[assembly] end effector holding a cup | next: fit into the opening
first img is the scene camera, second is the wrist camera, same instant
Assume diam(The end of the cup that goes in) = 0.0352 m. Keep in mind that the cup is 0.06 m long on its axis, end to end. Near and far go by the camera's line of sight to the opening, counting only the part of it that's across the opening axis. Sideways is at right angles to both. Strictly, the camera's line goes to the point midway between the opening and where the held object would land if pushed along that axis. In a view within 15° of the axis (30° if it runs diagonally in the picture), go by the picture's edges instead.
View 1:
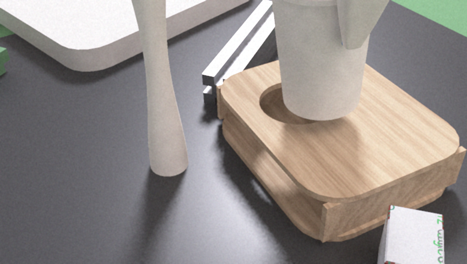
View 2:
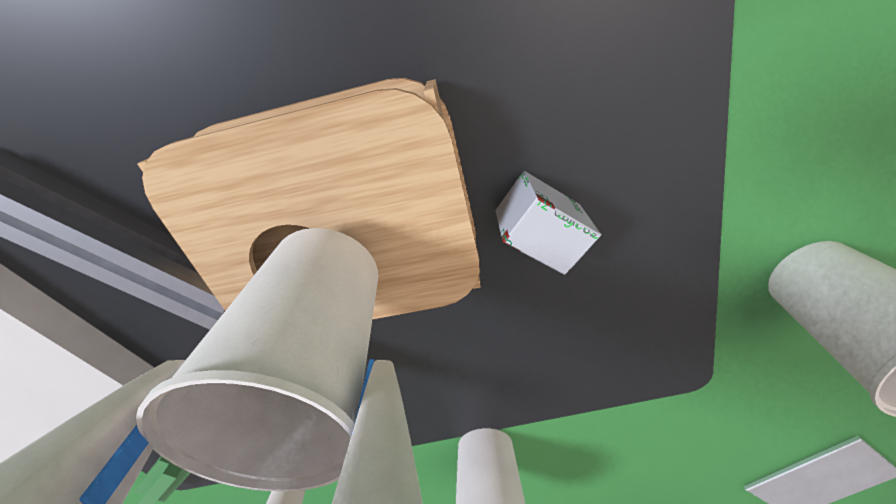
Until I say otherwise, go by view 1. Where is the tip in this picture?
[321, 96]

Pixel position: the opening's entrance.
[296, 101]

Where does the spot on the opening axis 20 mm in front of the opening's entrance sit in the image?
[298, 67]

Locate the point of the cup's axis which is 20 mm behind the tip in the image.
[321, 60]

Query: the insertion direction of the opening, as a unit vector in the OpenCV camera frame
[0.02, 0.78, 0.62]

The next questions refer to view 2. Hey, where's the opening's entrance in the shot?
[299, 268]

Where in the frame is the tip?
[326, 271]

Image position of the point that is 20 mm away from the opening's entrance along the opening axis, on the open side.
[279, 302]

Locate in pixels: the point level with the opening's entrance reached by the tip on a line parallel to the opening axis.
[335, 254]

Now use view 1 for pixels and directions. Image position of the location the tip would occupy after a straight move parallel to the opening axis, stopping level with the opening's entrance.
[319, 116]

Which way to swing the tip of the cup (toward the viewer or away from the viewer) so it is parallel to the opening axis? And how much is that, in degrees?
1.4 degrees toward

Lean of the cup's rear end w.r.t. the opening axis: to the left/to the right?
left

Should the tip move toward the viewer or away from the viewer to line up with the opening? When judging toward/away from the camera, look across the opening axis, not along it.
away

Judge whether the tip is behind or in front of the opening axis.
in front

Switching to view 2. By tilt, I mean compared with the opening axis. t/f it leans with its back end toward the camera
false
